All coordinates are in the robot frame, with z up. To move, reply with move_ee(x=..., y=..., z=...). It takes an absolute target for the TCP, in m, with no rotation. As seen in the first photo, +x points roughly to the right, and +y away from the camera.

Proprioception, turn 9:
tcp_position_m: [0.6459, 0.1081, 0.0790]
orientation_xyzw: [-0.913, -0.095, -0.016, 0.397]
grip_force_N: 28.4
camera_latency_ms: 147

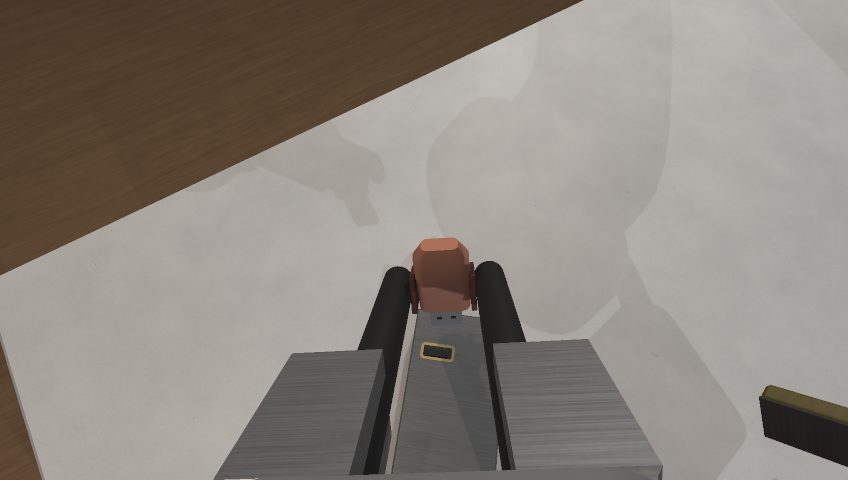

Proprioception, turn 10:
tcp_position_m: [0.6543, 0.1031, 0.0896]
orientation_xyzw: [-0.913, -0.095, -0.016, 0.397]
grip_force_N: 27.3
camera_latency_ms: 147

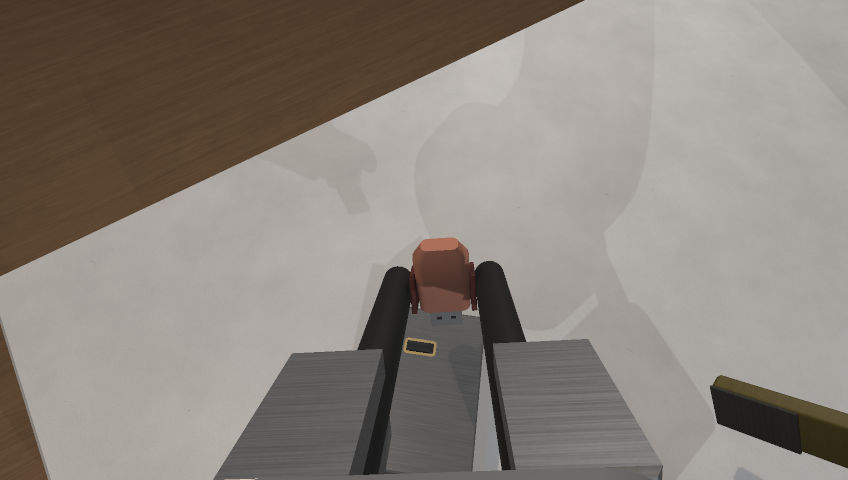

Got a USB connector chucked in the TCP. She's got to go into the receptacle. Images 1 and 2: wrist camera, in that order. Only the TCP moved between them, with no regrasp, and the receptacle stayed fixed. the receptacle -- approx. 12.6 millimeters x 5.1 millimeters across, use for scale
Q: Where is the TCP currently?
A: [0.6543, 0.1031, 0.0896]
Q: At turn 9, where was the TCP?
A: [0.6459, 0.1081, 0.0790]
